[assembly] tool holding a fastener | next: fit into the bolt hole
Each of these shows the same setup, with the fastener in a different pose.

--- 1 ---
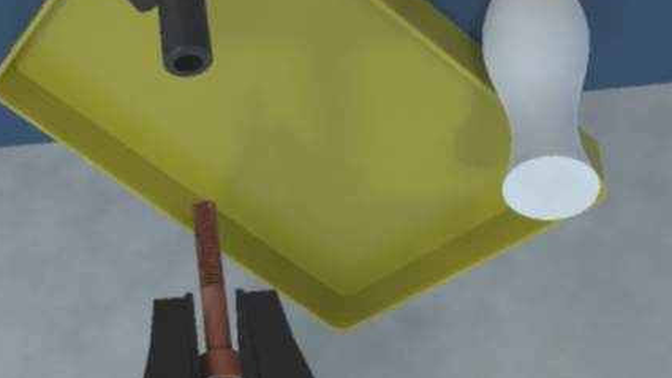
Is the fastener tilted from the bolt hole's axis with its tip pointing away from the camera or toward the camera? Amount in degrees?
0°
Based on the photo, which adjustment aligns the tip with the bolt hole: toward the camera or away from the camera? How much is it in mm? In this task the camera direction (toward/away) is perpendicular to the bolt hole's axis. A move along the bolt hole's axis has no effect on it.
0.0 mm

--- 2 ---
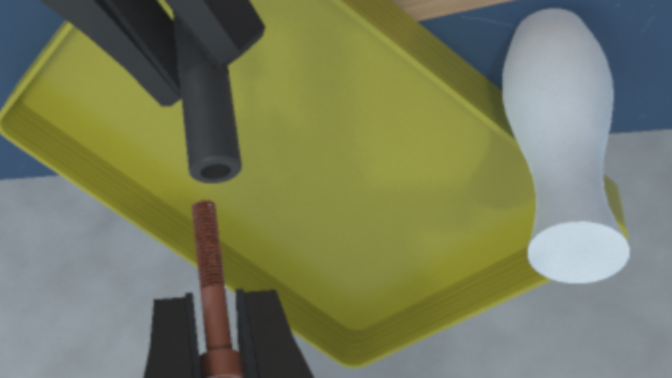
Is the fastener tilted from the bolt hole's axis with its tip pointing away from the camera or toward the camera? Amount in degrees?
0°
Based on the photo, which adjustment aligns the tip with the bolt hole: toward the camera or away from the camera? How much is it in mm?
2.7 mm away

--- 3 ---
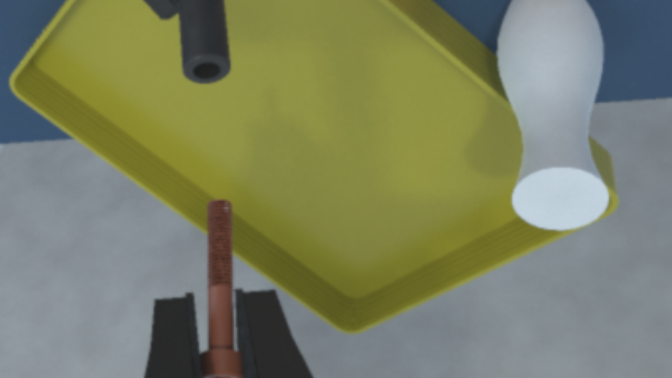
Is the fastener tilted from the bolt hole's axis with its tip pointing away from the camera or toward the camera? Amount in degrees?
0°
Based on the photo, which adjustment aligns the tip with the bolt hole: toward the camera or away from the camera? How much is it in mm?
5.6 mm away

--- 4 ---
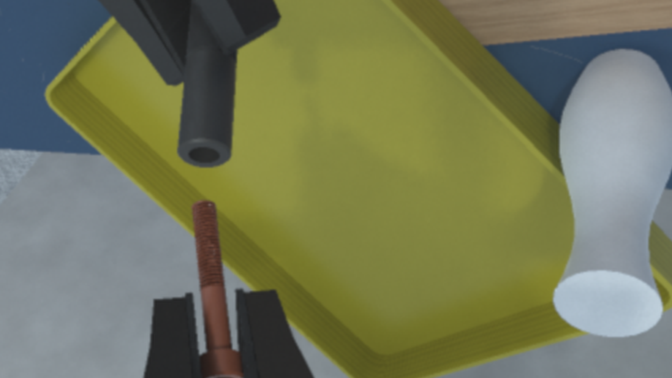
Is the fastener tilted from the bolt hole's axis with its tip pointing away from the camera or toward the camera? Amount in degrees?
0°
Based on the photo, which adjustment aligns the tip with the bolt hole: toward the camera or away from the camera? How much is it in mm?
1.0 mm toward

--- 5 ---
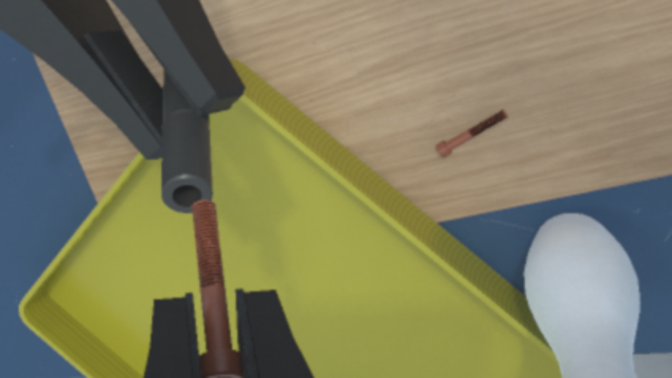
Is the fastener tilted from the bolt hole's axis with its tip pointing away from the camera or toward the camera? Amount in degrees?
20° toward
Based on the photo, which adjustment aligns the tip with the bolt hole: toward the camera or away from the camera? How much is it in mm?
5.2 mm away

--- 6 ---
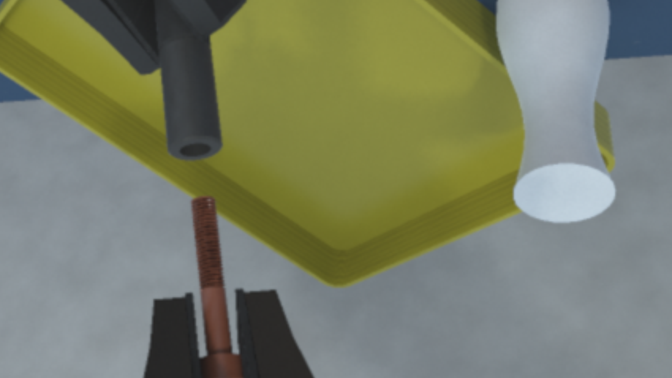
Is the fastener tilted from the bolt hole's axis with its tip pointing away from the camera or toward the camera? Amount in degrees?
0°

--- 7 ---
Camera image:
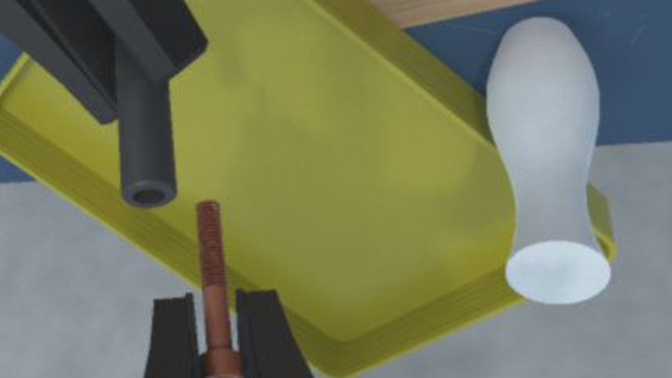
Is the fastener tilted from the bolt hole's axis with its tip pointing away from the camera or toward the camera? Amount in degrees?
0°
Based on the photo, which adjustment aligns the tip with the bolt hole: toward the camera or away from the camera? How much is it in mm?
4.1 mm toward

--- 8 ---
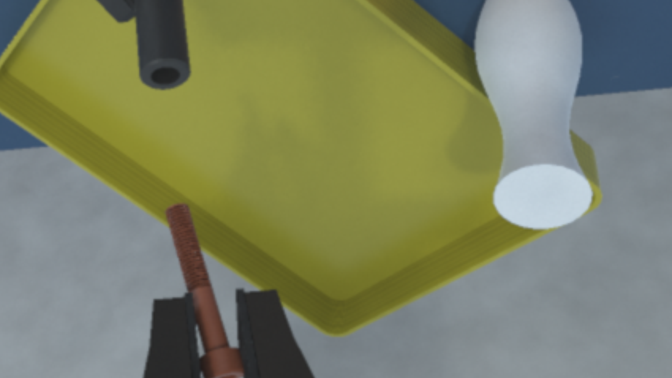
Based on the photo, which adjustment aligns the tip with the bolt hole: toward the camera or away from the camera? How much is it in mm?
1.8 mm toward
